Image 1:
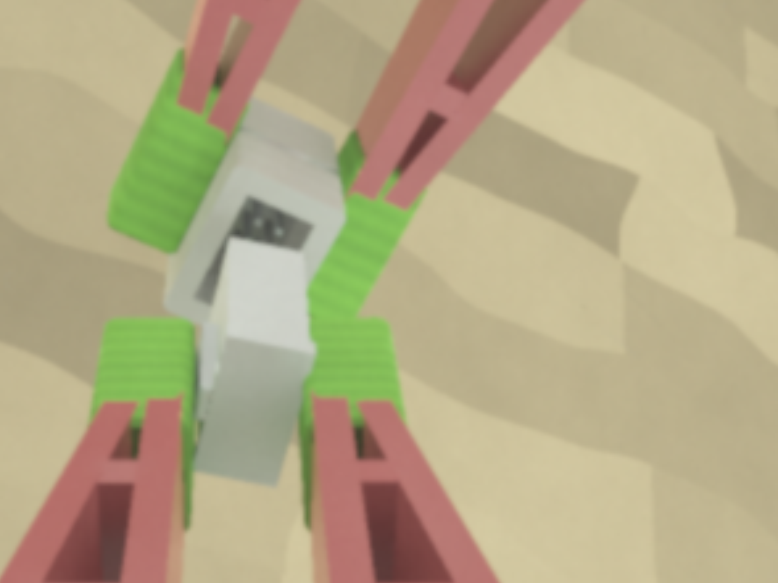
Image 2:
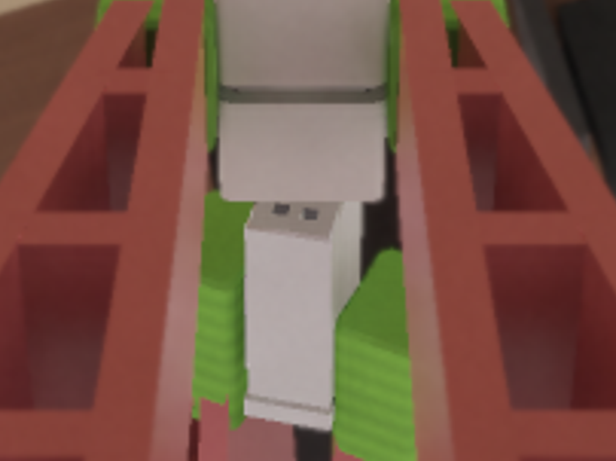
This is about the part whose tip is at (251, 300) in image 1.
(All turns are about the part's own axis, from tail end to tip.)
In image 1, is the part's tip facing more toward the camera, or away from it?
away

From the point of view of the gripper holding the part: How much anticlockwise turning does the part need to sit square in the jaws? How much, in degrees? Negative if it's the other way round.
+13

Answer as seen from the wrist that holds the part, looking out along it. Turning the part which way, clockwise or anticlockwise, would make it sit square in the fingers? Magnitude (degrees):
13° anticlockwise
